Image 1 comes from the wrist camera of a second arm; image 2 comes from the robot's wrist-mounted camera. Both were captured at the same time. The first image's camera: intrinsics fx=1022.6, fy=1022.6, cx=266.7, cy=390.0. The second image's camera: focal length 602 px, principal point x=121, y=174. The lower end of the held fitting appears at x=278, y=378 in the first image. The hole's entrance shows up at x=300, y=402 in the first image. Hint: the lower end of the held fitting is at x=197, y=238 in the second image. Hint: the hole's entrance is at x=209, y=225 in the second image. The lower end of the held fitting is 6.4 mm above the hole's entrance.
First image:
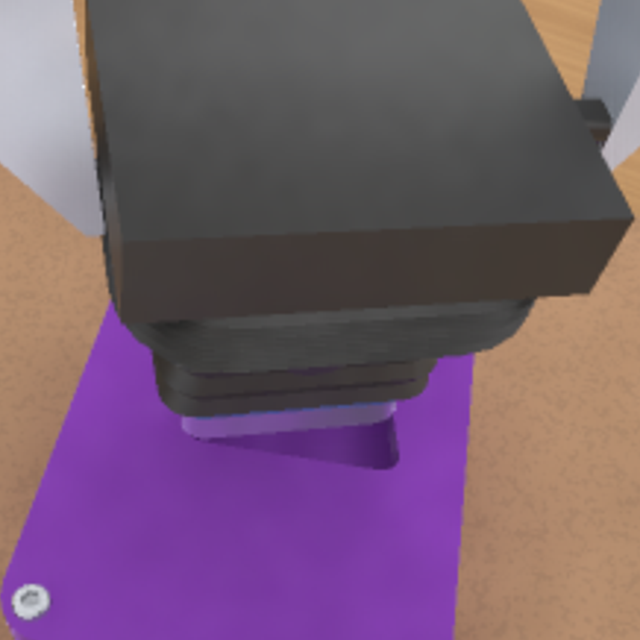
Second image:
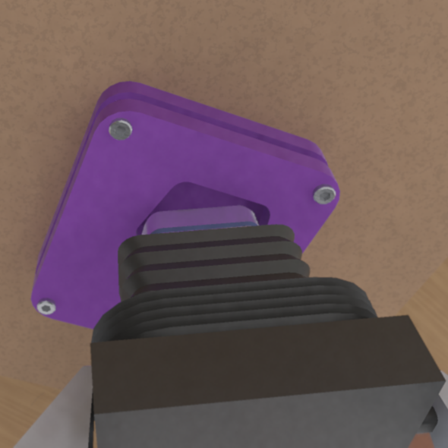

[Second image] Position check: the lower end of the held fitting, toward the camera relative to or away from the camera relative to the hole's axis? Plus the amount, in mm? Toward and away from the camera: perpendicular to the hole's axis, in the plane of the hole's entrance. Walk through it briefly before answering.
The second image: tip at x=197, y=238, hole at x=209, y=225
The first image: tip at x=278, y=378, hole at x=300, y=402
Let g be the gap along the axis, d the offset away from the second image's camera, and s the offset to the right in the second image
s ≈ -3.6 mm
In the second image it looks 2.8 mm out along the axis: 0.64 g + 0.77 d + 0.01 s = 2.8
In the first image it looks 3.8 mm out along the axis: 0.62 g - 0.71 d + 0.34 s = 3.8
Solving: g = 6.3 mm, d = -1.6 mm
So: Toward, 1.6 mm
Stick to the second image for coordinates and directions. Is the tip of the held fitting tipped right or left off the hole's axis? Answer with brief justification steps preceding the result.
Tip at x=197, y=238
50 mm back along its center line: x=245, y=418
If it were straight, that would be at x=221, y=408
The difference has a component of 21.6 px right
At about 5.21 px/mm, that's 21.6 / 5.21 = 4.1 mm
Its tail end leans asin(4.1 / 50) = 5° that way, so its tip points left
So: Left
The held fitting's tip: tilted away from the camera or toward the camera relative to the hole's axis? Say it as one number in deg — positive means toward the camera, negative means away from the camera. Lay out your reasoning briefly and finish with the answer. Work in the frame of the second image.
If it were straight, the held fitting would be seen about 41° from end-on
It's seen about 47° from end-on
Its tail end leans 47 - 41 = 6° away from the camera, so its tip points toward the camera
So: 6
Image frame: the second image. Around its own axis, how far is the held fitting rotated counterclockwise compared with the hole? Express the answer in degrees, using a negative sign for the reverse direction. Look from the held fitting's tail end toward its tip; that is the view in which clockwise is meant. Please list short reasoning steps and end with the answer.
Across its tip, its midline runs from x=134, y=243 to x=258, y=233
Matched to the hole, that would run from x=139, y=226 to x=251, y=249
So it's rolled about 21° counterclockwise
So: 21
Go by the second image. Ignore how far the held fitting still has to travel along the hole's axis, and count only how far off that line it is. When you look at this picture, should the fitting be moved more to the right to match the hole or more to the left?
right
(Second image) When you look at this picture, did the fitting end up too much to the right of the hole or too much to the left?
left
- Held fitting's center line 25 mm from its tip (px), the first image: x=302, y=278
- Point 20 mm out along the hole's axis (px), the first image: x=306, y=323
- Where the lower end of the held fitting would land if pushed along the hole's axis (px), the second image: x=194, y=222
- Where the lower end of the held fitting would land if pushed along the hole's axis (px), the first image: x=277, y=401
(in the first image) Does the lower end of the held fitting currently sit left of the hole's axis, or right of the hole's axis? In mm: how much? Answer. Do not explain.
Left, 4.0 mm
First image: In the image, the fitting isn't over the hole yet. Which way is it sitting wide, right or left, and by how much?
Left, 4.0 mm
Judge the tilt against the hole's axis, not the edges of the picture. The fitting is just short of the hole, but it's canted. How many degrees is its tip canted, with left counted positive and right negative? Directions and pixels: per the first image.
+7°
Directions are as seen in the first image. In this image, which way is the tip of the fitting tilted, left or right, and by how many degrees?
Left, 7 degrees
